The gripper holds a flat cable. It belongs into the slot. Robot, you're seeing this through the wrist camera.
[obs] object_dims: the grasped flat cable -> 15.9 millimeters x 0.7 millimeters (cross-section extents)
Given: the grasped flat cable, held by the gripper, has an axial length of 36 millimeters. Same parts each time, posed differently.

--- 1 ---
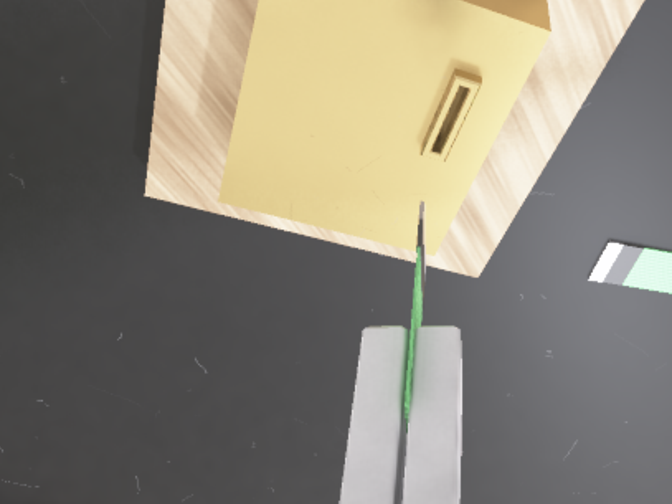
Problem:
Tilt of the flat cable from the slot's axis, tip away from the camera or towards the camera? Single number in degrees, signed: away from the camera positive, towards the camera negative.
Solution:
+1
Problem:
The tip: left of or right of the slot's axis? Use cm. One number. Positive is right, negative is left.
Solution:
-0.34
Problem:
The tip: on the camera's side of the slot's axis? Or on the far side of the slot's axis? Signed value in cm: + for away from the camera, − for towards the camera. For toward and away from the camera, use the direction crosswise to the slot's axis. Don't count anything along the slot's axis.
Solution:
+0.28
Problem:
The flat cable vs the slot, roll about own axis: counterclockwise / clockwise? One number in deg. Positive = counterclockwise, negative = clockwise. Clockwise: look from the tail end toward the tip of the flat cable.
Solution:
+19
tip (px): (423, 235)
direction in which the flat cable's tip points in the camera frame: [-0.01, -0.69, 0.72]
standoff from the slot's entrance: 2.70 cm

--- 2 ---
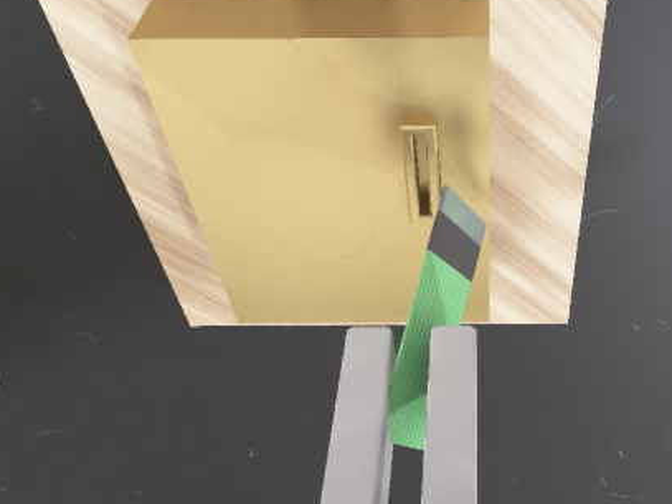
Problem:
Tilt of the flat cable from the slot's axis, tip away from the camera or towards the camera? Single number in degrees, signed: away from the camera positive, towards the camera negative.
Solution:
-28
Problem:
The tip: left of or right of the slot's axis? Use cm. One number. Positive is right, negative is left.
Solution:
+0.72
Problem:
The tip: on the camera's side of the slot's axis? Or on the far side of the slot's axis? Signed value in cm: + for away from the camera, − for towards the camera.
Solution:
+0.24
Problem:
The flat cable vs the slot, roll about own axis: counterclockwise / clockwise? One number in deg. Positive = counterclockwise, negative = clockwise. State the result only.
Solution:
+18
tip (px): (466, 205)
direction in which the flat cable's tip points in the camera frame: [0.24, -0.92, 0.32]
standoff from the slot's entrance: 0.30 cm

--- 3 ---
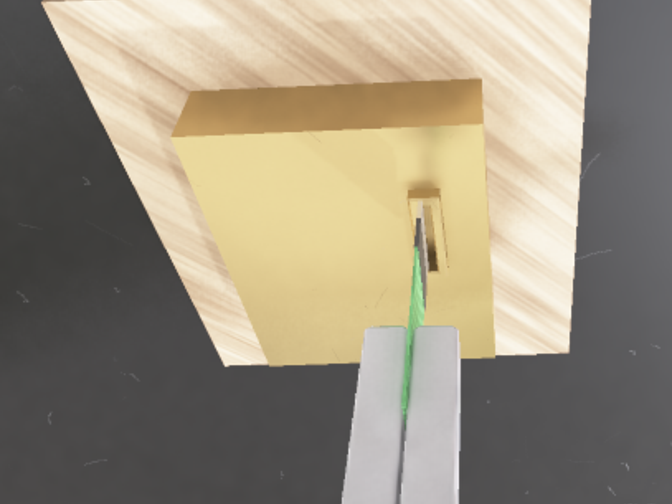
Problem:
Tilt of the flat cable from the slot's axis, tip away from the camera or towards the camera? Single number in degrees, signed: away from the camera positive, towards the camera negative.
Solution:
0
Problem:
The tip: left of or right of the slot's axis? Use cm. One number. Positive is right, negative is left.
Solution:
-0.10
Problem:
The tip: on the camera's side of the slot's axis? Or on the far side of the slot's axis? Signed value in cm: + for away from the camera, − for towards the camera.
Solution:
-0.56
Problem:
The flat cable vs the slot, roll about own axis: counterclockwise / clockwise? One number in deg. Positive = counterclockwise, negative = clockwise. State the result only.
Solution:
-2
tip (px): (423, 234)
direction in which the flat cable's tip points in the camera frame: [-0.01, -0.70, 0.72]
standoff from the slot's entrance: 0.36 cm

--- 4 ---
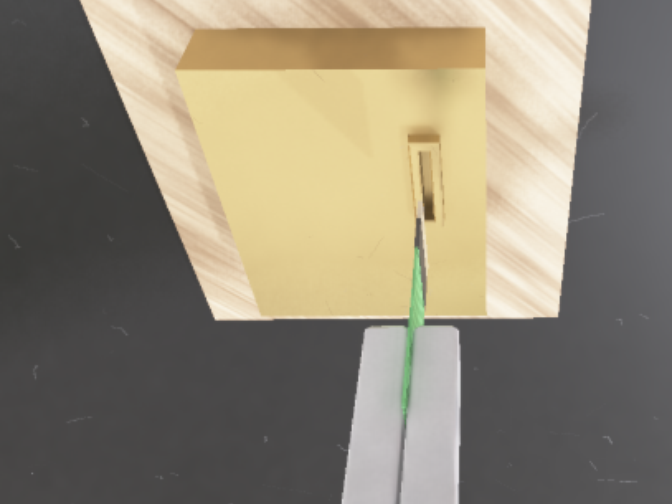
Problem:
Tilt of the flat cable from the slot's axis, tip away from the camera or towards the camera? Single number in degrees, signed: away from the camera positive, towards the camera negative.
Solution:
0
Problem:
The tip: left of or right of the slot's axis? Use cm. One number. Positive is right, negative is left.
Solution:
0.00
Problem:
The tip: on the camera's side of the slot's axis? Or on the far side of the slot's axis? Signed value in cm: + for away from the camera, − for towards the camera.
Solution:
0.00
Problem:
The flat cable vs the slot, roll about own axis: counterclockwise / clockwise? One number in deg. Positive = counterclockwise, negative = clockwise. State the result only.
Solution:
0
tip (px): (423, 234)
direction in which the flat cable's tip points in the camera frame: [-0.01, -0.70, 0.72]
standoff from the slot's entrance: 1.10 cm

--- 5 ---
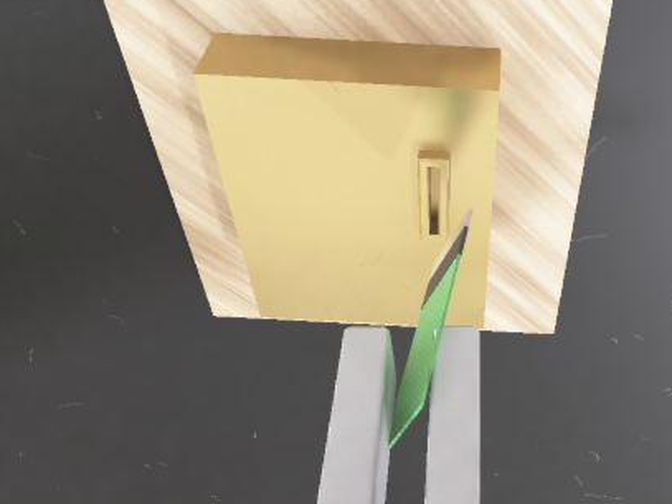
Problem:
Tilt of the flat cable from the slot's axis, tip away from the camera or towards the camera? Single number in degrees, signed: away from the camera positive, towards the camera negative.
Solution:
+1
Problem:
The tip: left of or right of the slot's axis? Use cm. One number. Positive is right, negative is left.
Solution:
+0.39
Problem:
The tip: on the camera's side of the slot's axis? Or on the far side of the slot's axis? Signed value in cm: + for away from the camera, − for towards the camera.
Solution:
-0.26
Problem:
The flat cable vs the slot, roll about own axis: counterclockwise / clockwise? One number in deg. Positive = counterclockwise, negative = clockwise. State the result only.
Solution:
-22
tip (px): (452, 238)
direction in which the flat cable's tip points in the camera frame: [0.16, -0.67, 0.73]
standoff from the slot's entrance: 1.03 cm

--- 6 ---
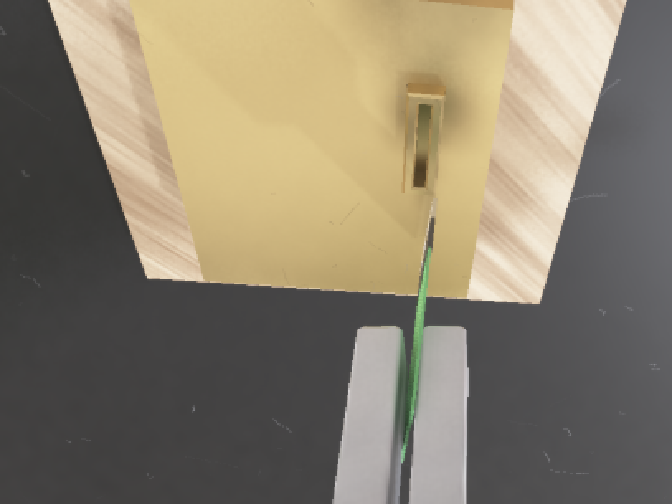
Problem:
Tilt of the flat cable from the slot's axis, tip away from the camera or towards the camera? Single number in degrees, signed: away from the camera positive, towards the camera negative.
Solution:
0
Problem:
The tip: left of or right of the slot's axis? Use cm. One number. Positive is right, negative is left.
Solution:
+0.21
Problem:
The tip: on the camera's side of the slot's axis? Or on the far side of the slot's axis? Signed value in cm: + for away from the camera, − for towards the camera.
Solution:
+1.81
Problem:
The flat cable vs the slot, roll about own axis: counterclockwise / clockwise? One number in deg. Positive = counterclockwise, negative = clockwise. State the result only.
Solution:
-3
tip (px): (429, 230)
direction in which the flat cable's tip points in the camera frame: [0.03, -0.73, 0.68]
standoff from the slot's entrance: 0.02 cm
